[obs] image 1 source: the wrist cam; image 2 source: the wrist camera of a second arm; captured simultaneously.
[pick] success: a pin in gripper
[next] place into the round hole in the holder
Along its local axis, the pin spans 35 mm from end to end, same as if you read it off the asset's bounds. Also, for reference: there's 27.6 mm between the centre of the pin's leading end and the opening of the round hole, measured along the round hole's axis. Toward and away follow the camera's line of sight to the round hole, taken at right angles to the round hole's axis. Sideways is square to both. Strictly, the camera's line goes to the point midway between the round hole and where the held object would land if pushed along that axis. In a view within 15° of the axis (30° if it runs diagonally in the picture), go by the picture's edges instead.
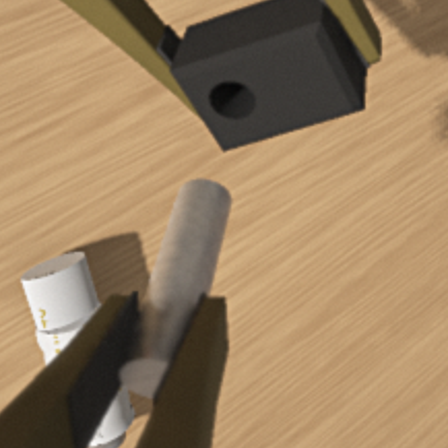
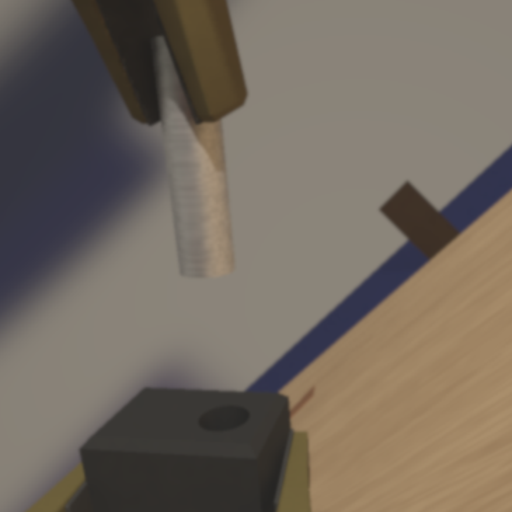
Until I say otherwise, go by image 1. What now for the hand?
It's lined up and straight, so guide it straight in.
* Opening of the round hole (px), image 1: [232, 100]
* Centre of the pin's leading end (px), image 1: [205, 198]
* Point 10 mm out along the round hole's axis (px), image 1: [223, 132]
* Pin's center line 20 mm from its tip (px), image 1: [178, 292]
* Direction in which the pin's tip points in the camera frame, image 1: [0.00, -0.63, 0.78]
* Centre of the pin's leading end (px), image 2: [208, 270]
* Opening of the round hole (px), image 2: [224, 417]
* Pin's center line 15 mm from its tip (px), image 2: [198, 178]
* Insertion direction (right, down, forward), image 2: [0.02, 0.95, 0.31]
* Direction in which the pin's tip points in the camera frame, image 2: [0.02, 0.95, 0.31]
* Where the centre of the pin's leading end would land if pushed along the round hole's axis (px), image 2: [224, 417]
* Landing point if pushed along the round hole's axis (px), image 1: [232, 100]
